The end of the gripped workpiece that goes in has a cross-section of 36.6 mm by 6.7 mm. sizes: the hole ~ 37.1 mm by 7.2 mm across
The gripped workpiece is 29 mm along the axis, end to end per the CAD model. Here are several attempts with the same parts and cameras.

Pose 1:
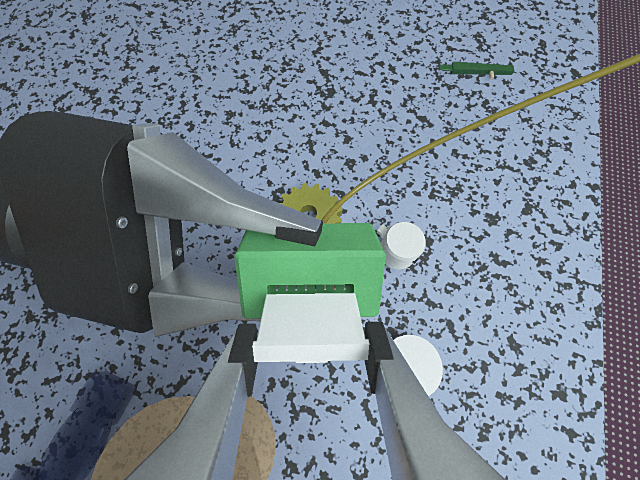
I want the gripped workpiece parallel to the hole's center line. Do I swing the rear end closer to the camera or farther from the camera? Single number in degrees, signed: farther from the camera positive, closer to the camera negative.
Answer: 0.0

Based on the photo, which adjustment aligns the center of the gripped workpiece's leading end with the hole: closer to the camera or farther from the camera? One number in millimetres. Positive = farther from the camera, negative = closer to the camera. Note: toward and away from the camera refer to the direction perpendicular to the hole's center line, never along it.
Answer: 0.0

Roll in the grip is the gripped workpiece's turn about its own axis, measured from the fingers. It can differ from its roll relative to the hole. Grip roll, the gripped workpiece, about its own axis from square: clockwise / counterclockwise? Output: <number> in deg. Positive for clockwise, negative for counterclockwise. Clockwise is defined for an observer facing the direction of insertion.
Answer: 0.0

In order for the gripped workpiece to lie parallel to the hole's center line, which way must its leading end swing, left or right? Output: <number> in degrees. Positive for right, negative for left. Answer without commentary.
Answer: 0.0
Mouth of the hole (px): [310, 291]
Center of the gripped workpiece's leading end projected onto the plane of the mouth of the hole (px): [310, 291]

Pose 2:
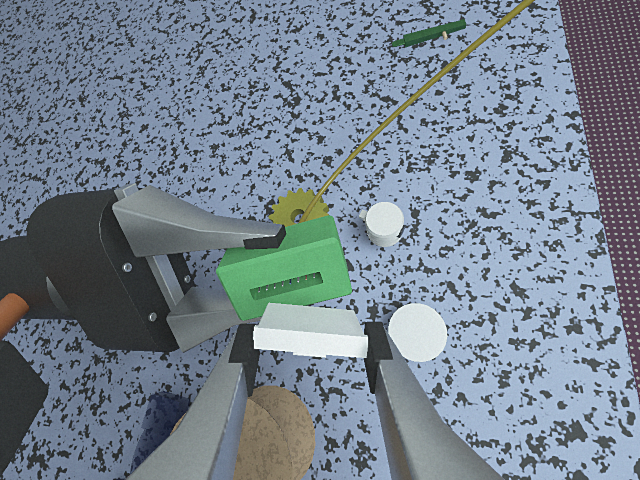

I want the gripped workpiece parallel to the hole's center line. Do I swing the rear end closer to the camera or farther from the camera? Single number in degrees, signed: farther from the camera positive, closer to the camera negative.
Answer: 20.4

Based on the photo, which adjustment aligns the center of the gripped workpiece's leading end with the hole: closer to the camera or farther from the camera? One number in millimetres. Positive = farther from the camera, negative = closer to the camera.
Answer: 4.9

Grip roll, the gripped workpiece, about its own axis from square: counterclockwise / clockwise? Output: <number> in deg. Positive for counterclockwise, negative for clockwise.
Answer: -6.2

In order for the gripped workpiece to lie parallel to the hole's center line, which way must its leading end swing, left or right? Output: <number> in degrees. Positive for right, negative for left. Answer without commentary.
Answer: -1.3
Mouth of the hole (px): [286, 286]
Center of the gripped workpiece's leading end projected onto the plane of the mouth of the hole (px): [310, 279]

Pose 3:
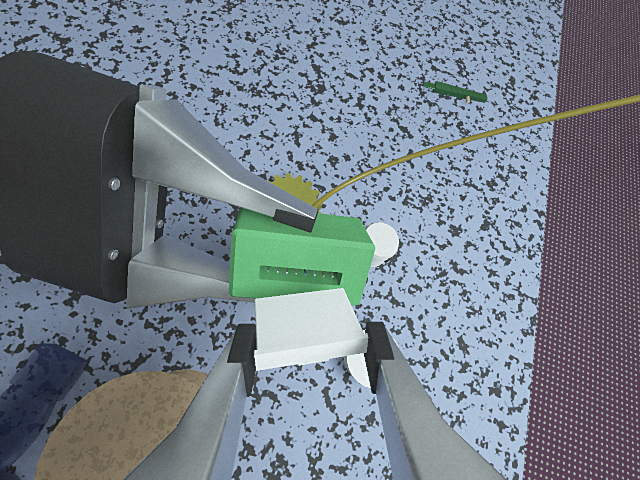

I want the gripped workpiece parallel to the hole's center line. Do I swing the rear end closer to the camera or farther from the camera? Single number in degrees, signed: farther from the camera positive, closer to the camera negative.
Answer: -1.4

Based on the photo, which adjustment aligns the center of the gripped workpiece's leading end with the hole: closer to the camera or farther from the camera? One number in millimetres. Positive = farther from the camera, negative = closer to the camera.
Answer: -2.2

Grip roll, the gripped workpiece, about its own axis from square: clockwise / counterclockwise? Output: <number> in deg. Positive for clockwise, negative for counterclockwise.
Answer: 0.2

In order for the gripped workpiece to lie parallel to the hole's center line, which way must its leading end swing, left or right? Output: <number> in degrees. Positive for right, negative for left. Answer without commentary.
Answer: 5.9
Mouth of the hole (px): [301, 275]
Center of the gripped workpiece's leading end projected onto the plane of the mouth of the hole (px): [298, 280]

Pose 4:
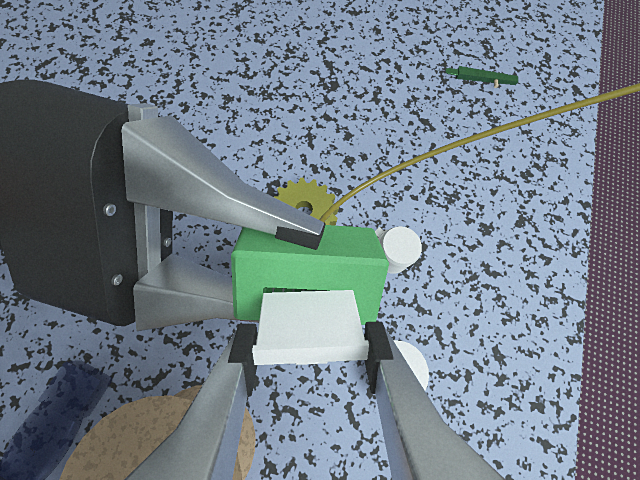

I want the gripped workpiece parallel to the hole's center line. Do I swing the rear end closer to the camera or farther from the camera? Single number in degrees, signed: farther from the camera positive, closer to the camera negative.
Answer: -3.0

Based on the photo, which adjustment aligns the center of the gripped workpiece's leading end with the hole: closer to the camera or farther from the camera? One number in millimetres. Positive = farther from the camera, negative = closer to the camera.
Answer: 0.1

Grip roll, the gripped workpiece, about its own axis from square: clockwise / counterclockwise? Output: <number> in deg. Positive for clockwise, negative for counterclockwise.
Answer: 0.1

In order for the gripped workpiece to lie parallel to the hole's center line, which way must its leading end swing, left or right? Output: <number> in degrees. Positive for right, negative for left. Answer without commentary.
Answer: 1.3
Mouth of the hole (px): [308, 296]
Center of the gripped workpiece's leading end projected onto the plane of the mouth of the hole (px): [308, 296]

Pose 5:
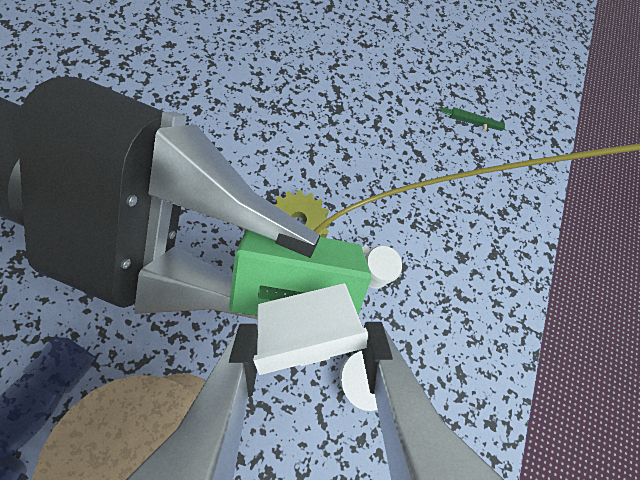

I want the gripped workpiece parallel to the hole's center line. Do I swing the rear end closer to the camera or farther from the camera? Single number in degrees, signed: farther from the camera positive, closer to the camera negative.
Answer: -1.0

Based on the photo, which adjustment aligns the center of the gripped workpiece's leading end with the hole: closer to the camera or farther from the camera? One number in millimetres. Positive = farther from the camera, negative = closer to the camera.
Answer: 9.9

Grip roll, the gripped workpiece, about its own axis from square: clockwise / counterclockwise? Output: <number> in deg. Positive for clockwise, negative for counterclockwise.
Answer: -10.3

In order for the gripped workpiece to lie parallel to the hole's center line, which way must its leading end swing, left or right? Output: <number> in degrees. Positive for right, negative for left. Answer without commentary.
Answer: 7.5
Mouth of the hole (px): [298, 298]
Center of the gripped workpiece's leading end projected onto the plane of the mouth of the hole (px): [303, 280]

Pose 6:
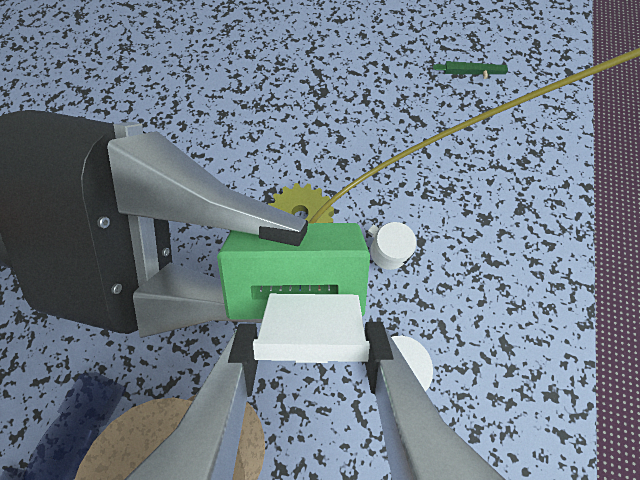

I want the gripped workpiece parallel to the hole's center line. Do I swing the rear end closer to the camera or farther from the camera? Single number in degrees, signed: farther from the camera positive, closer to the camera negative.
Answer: 0.7

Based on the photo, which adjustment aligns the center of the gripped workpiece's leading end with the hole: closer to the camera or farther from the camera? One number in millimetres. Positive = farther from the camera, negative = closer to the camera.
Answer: -0.5

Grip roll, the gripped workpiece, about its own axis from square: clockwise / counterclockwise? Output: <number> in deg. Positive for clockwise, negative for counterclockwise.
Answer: 0.0

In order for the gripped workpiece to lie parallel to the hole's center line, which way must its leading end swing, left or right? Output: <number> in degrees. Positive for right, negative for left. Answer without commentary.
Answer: -2.6
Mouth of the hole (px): [295, 292]
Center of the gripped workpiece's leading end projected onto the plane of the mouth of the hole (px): [313, 293]

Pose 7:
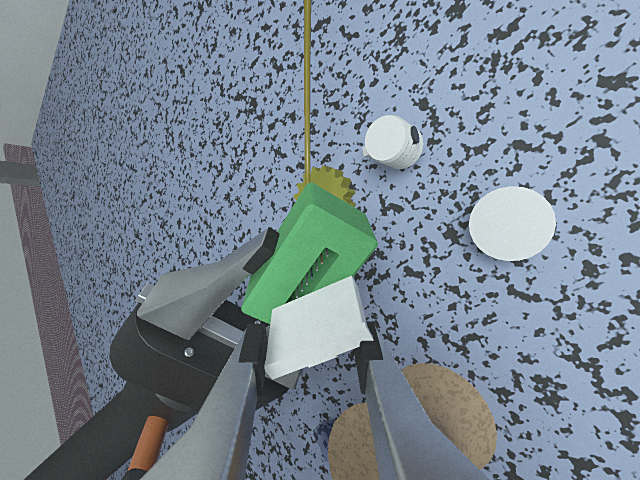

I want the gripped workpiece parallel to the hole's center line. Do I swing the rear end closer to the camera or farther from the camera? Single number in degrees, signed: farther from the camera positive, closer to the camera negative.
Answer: -1.5

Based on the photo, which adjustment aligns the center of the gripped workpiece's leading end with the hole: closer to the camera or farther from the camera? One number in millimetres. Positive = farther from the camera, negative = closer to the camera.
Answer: -1.5

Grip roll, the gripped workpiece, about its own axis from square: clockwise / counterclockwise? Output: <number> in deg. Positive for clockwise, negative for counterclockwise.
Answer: -26.9

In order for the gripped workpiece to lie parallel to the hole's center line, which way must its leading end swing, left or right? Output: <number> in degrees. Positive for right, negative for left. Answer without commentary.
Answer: 0.4
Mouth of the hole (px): [309, 282]
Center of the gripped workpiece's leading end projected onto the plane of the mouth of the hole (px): [313, 285]

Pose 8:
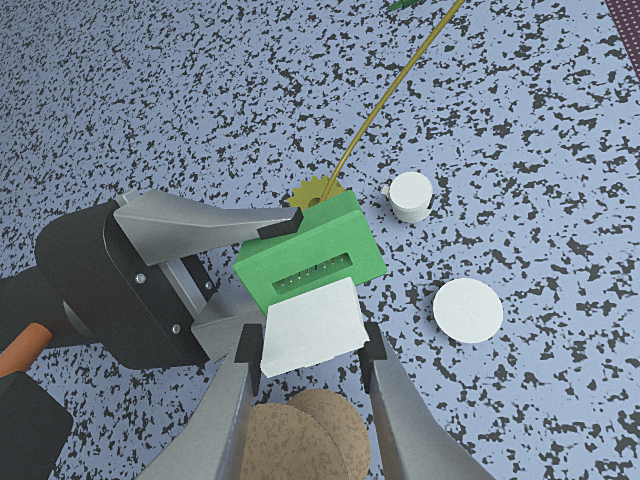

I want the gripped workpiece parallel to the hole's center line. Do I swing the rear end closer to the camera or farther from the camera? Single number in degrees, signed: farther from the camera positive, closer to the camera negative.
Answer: -5.6

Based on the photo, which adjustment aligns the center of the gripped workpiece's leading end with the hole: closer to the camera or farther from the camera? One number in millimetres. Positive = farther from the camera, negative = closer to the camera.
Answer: -2.7

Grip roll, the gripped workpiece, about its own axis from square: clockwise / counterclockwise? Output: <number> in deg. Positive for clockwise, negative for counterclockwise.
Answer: -23.8

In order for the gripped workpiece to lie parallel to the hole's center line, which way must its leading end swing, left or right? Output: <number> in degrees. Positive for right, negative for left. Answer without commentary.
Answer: 1.5
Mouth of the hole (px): [311, 274]
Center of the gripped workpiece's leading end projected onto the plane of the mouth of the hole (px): [311, 279]
